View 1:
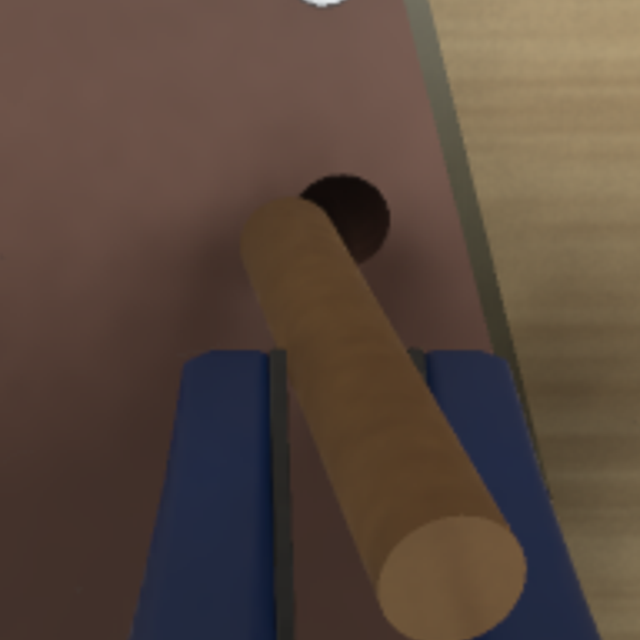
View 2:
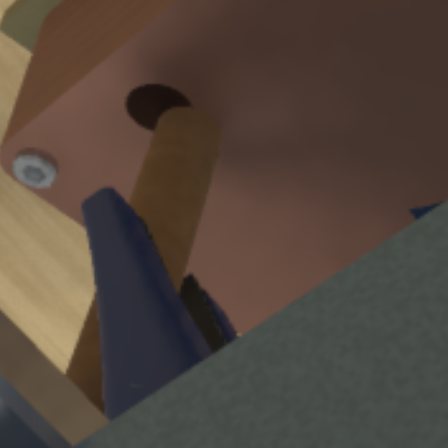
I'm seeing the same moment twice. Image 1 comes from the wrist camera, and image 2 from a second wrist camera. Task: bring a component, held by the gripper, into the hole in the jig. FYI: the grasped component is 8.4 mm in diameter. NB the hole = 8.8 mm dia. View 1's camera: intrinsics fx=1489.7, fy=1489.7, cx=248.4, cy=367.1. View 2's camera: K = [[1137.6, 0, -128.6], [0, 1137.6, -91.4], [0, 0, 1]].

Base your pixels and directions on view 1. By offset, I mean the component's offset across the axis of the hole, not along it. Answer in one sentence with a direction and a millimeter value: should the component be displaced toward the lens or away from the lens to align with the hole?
It should be displaced 0.9 mm toward the lens.
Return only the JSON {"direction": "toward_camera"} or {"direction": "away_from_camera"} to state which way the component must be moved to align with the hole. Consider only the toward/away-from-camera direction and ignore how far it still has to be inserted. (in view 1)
{"direction": "toward_camera"}
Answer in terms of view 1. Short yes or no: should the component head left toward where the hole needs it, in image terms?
No
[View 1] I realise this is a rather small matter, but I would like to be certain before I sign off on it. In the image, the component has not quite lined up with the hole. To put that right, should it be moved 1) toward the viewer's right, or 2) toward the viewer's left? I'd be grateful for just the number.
1
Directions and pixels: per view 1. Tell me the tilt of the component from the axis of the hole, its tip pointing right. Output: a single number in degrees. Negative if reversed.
-7.6
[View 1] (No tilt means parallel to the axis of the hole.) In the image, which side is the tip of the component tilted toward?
Left
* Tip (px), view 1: (287, 243)
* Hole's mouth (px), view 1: (340, 222)
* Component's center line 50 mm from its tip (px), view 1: (437, 550)
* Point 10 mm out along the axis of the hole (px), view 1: (348, 265)
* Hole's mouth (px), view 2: (159, 108)
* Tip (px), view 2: (189, 132)
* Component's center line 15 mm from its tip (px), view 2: (163, 211)
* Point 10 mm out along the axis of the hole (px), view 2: (147, 165)
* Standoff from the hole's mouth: 0.7 mm
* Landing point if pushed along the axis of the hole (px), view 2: (190, 129)
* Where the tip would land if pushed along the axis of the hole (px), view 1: (286, 240)
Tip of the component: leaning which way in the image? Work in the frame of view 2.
Right
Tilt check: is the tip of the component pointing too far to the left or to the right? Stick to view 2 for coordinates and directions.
right
